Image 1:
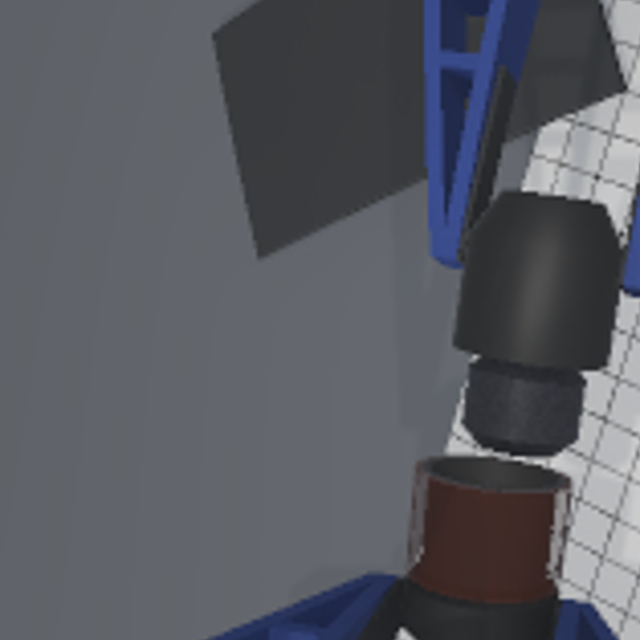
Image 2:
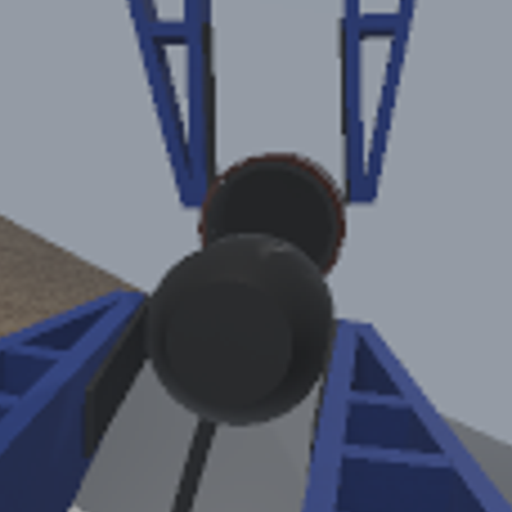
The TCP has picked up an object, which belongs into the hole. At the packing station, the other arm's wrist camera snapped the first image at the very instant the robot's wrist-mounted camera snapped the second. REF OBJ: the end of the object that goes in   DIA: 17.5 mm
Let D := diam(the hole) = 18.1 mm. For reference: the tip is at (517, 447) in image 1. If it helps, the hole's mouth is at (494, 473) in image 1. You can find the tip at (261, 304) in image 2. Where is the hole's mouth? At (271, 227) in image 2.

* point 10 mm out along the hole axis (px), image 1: (502, 402)
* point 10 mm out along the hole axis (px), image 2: (266, 233)
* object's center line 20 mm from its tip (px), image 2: (246, 323)
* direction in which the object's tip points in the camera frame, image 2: [-0.03, 0.03, 1.00]
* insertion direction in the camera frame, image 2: [-0.06, 0.01, 1.00]
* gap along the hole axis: 2 mm
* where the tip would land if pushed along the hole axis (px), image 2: (262, 303)
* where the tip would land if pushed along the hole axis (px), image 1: (515, 459)
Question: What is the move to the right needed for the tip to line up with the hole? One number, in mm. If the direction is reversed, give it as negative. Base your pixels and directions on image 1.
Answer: -3
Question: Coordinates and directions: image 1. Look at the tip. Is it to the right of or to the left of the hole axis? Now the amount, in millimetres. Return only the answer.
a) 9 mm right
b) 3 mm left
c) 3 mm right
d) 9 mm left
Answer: c
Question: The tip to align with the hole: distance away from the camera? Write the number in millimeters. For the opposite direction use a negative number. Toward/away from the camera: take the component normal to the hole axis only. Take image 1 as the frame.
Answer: -11
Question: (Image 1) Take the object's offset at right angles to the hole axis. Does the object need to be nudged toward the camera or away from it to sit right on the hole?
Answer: Toward it
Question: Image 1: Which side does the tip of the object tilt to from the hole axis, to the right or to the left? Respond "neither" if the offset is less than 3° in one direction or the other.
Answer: neither
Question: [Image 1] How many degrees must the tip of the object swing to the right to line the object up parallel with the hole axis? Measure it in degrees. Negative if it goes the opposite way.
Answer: 1
